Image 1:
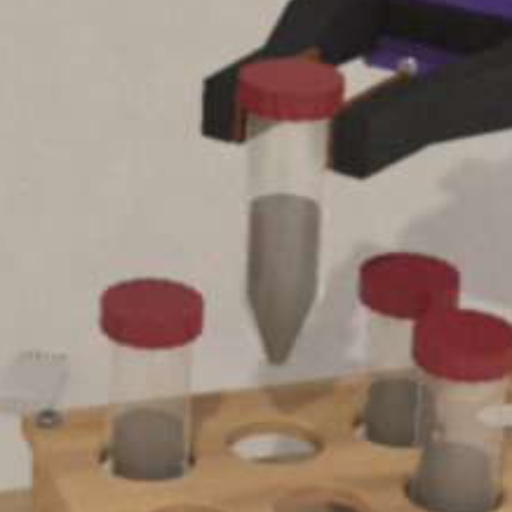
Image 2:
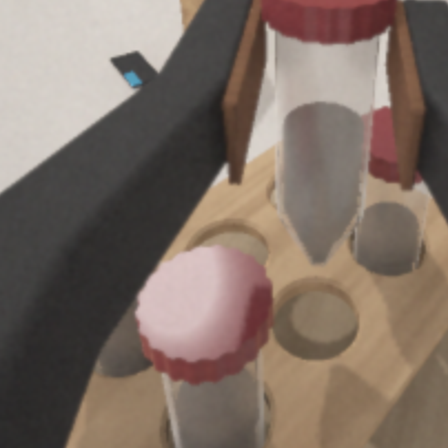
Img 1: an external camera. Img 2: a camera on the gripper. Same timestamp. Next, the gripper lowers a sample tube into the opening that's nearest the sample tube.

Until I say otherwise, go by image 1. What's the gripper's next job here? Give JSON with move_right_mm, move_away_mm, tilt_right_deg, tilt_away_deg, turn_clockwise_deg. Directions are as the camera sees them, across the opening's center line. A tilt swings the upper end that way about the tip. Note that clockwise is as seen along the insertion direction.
{"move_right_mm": 0.5, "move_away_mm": 0.8, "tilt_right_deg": 0, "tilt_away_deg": 0, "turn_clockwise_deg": 0}
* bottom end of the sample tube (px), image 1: [277, 363]
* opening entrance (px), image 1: [275, 439]
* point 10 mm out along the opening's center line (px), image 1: [277, 403]
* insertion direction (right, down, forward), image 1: [-0.02, 0.95, 0.32]
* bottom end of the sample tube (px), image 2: [318, 259]
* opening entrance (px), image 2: [315, 316]
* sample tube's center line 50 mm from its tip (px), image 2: [325, 91]
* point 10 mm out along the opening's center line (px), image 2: [316, 291]
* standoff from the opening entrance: 21 mm
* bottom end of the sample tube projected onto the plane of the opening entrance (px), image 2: [316, 313]
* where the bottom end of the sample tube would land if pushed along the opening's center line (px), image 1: [273, 440]
